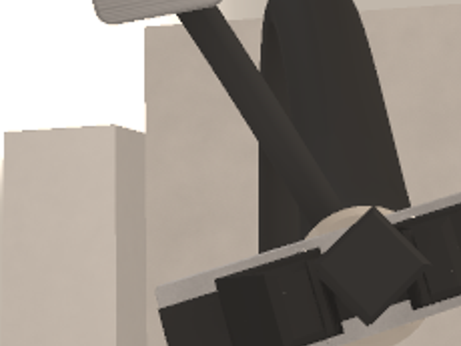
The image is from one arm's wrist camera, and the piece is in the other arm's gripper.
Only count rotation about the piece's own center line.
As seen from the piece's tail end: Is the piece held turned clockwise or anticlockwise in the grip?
clockwise
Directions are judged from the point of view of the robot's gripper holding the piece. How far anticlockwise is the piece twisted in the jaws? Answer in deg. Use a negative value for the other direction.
-27
